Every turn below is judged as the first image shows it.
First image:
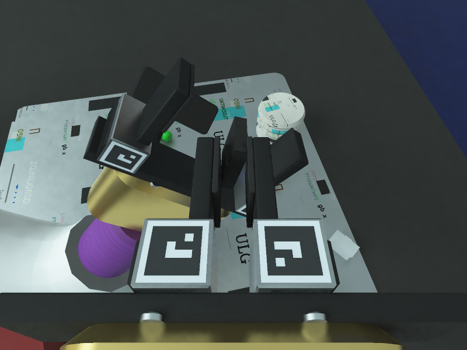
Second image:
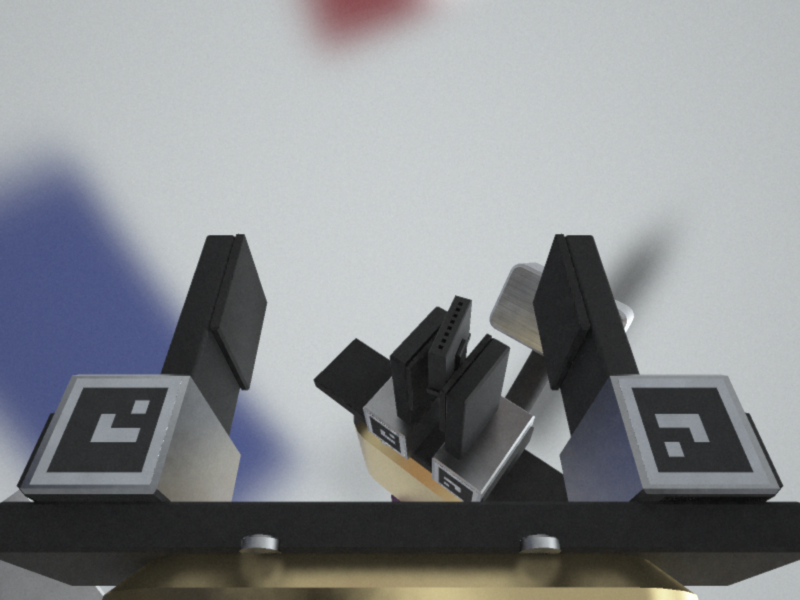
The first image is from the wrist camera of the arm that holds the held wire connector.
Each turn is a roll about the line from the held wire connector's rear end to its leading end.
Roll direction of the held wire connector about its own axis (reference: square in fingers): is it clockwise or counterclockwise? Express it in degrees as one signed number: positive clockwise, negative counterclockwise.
15
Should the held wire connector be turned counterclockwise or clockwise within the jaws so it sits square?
counterclockwise
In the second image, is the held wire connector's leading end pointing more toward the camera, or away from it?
toward
